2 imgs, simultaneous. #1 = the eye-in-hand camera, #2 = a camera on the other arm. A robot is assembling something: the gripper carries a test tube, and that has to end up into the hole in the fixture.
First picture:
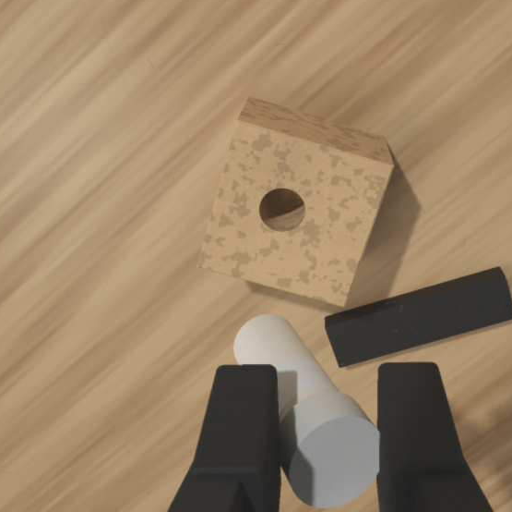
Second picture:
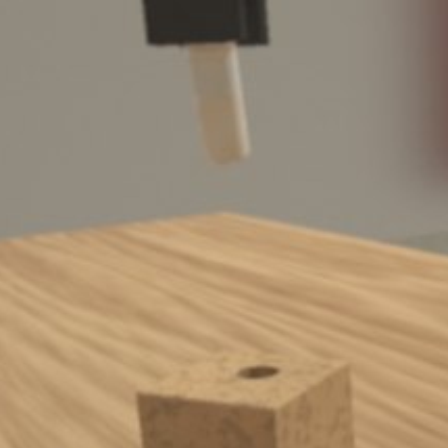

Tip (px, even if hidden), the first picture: (263, 341)
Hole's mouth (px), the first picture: (282, 210)
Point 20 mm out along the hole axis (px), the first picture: (278, 236)
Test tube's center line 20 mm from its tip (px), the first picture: (294, 392)
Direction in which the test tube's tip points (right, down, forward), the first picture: [-0.36, -0.23, 0.90]
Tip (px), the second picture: (227, 155)
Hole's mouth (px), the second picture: (257, 372)
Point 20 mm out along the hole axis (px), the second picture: (252, 309)
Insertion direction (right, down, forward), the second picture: [0.04, 0.96, 0.28]
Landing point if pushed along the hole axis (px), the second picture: (246, 372)
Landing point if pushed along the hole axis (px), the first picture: (281, 221)
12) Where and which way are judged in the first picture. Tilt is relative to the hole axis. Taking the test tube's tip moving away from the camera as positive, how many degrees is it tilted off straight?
6°
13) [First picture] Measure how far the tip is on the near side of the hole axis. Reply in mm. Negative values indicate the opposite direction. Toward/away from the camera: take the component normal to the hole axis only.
-3.6
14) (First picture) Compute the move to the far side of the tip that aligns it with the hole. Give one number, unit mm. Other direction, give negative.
-3.6
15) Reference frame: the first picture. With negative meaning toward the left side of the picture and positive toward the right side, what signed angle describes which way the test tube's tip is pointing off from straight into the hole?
-20°
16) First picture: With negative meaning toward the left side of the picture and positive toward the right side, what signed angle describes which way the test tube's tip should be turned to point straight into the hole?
+20°
